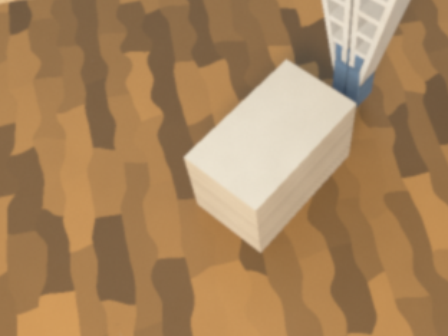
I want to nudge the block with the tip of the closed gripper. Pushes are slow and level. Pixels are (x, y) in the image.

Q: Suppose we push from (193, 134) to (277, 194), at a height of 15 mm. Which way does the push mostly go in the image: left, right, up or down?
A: right

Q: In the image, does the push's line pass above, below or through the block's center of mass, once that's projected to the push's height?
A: Below it

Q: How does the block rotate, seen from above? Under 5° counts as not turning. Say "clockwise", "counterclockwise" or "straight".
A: counterclockwise
